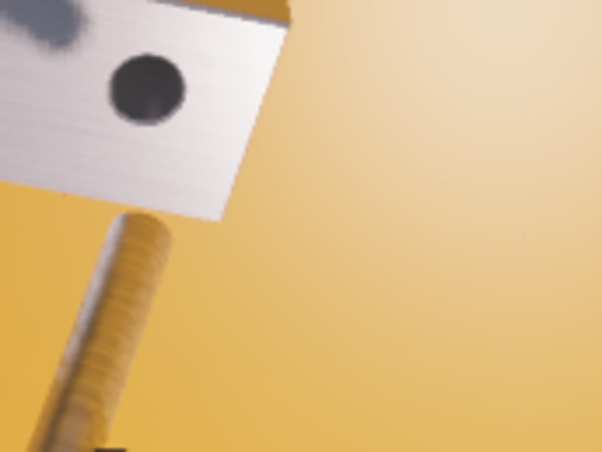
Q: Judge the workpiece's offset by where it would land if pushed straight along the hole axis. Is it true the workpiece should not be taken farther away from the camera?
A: Yes
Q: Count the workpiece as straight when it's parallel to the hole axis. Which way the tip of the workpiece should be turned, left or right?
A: It should be turned to the left.
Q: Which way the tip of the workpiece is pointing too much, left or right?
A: It points too much to the right.
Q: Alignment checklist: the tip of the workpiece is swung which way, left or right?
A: right
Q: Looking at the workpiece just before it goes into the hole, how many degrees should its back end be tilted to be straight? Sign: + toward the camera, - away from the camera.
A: +7.8°
